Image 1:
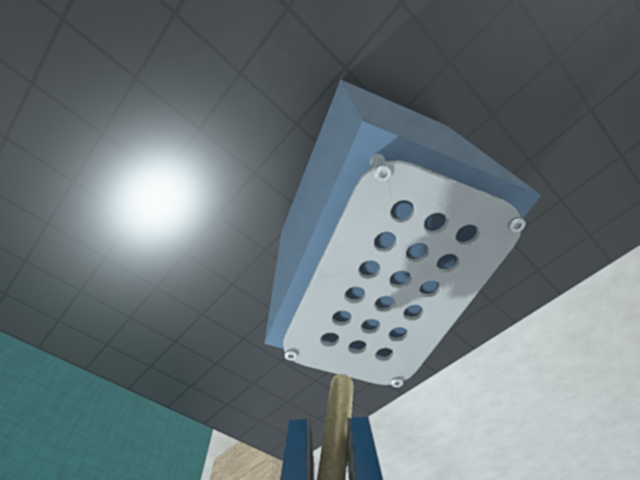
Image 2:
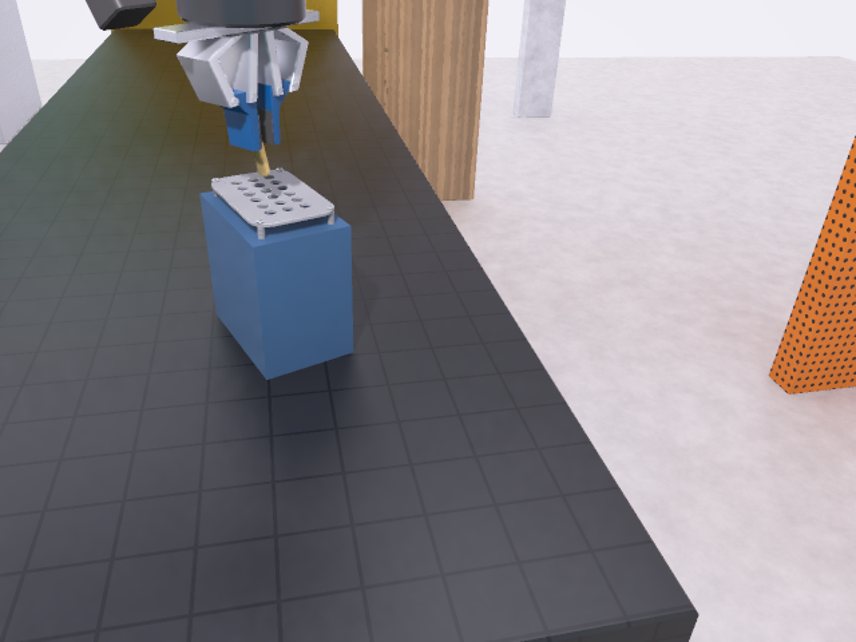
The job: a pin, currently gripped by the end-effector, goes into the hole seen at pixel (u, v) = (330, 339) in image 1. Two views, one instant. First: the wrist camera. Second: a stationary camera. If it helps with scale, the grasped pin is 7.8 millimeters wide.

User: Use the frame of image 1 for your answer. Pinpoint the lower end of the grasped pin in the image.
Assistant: (343, 376)

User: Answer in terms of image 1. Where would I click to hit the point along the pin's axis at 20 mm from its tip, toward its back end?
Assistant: (336, 429)

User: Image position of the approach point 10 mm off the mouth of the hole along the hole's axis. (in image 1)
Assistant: (331, 358)

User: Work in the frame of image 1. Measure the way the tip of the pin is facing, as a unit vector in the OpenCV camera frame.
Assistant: [0.15, -0.46, 0.87]

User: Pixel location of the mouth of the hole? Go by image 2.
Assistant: (270, 212)

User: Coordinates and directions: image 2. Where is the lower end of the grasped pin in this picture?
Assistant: (265, 176)

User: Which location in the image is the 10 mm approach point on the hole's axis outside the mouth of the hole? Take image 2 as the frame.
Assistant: (269, 198)

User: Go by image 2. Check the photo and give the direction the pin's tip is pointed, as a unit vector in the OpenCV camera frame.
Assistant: [0.10, 0.79, 0.61]

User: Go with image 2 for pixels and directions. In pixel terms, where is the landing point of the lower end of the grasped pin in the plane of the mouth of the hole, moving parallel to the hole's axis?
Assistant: (268, 208)

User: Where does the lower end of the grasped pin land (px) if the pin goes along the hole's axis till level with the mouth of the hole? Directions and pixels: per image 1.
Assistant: (338, 329)

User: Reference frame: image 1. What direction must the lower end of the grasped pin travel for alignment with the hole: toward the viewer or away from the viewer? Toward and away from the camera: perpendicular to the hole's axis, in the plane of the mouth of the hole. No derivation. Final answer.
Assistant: away

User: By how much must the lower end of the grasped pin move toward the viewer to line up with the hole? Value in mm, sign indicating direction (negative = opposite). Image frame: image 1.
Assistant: -6

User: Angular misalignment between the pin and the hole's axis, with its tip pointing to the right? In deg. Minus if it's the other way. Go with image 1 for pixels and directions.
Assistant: 9.3

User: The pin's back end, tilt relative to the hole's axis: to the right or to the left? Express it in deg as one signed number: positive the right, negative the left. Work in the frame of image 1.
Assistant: -9.3

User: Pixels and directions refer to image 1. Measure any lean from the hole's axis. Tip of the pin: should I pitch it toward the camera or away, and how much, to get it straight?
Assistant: Toward, 3.5°

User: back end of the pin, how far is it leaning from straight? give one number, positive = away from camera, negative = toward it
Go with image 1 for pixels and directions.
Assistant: -3.5°

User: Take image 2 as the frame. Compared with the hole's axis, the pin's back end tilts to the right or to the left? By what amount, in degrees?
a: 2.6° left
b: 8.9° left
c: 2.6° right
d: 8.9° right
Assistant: b

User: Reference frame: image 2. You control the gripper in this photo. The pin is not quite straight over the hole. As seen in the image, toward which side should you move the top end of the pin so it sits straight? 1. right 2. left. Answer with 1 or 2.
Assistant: 1

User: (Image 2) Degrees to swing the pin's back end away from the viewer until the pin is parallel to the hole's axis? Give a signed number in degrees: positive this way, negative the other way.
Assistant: 4.4
